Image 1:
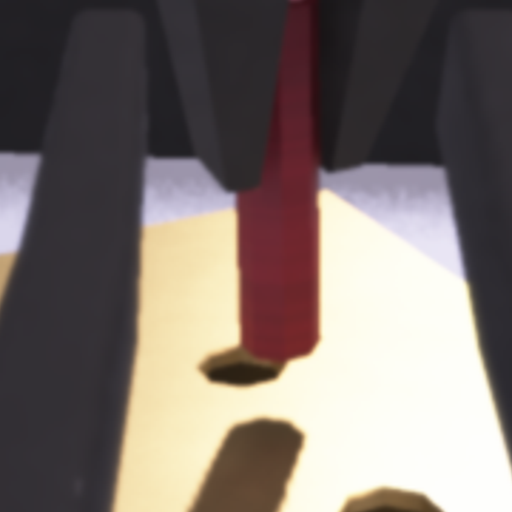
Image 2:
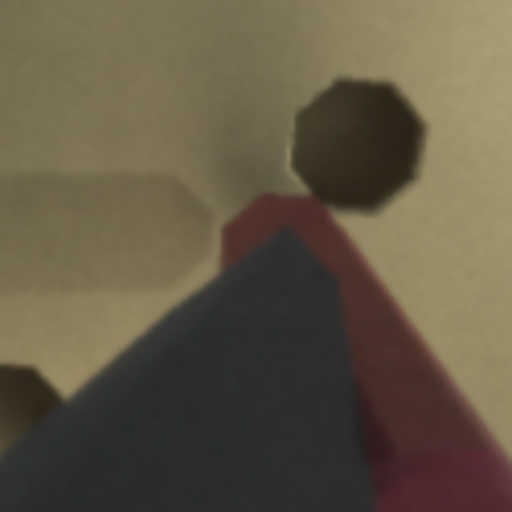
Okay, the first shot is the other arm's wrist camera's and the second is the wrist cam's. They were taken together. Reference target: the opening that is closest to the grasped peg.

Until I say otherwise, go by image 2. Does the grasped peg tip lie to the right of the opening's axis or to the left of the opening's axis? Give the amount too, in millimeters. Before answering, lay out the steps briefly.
Tip at (282, 252), opening at (357, 147)
Gap along the axis ≈ 9.5 mm
Pushed straight in, it lands at (270, 229)
Its miss has a component of 87.0 px to the left
Scale that way ≈ 8.78 px/mm
Offset = 87.0 / 8.78 = 9.9 mm
So: left, 9.9 mm
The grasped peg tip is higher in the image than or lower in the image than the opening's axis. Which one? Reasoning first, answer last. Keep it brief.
Tip at (282, 252), opening at (357, 147)
Gap along the axis ≈ 9.5 mm
Pushed straight in, it lands at (270, 229)
Its miss has a component of 78.5 px toward the bottom of the picture
Scale that way ≈ 8.62 px/mm
Offset = 78.5 / 8.62 = 9.1 mm
So: lower
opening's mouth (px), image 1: (242, 365)
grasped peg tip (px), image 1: (280, 347)
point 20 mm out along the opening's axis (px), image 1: (239, 262)
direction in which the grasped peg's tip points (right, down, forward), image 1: [0.03, 0.97, 0.24]
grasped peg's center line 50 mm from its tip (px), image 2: (386, 466)
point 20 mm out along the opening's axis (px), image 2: (398, 187)
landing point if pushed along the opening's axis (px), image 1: (281, 397)
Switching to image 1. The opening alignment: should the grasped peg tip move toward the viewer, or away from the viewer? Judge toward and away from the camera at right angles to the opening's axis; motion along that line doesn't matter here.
away
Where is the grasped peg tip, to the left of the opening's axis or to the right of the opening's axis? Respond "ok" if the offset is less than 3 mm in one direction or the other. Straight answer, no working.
right
